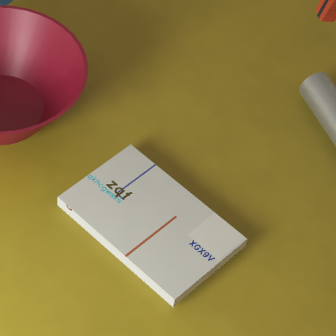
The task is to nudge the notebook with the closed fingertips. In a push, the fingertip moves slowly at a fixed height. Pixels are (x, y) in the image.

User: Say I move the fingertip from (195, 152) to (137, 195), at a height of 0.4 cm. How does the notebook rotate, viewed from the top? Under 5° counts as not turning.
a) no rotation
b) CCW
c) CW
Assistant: b
